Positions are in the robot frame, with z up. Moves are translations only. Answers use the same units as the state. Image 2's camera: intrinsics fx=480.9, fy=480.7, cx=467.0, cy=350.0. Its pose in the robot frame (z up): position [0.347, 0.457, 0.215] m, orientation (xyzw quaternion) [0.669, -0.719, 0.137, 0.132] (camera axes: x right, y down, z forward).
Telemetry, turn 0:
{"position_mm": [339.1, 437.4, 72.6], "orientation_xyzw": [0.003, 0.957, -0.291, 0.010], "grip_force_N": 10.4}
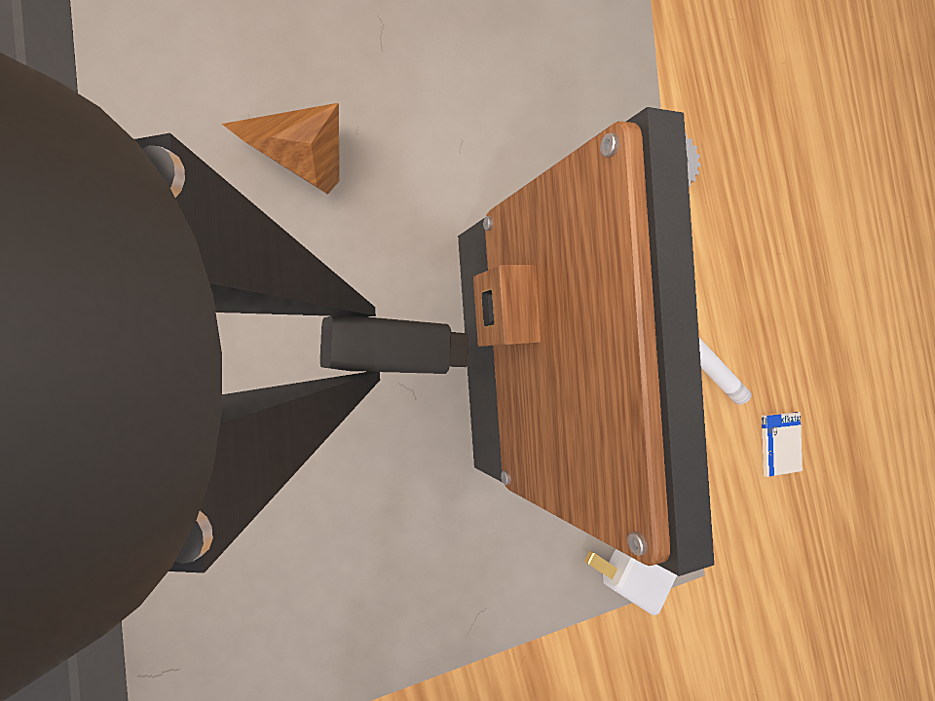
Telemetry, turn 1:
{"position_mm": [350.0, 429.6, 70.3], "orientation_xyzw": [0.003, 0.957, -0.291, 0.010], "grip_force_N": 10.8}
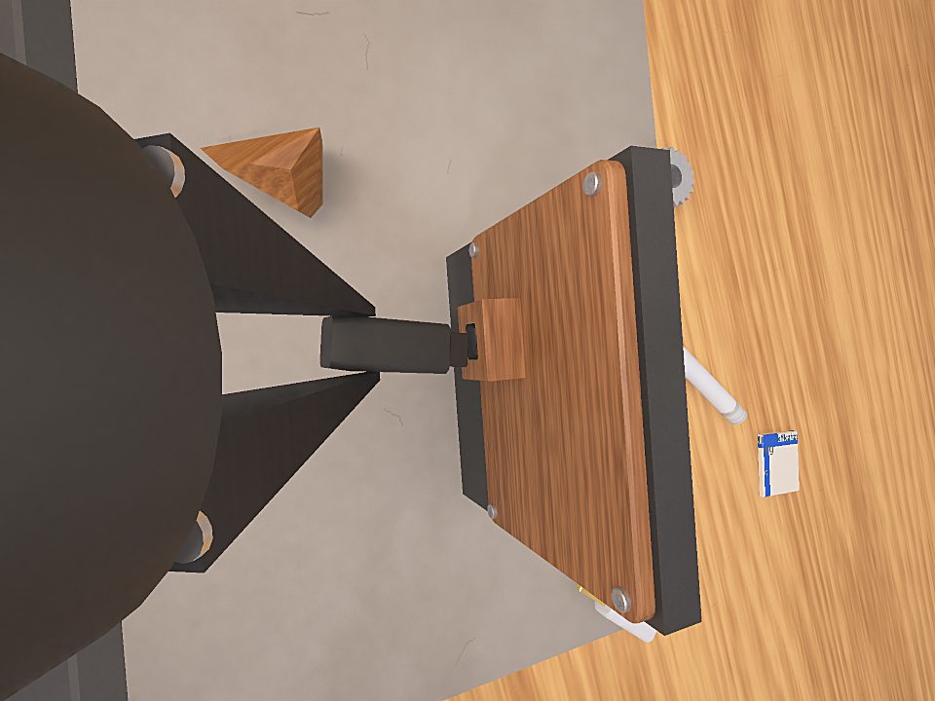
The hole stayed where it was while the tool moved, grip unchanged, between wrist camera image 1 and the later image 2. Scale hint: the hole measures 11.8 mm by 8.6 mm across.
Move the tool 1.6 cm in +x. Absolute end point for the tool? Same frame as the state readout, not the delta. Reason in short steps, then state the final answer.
Now at [350.0, 429.6, 70.3]
Move by [16.0, 0.0, 0.0]
x: 350.0 + 16.0 = 366.0
y: 429.6 + 0.0 = 429.6
z: 70.3 + 0.0 = 70.3
Answer: [366.0, 429.6, 70.3]

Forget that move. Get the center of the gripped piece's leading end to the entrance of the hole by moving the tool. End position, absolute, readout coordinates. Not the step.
[352.6, 426.8, 72.0]
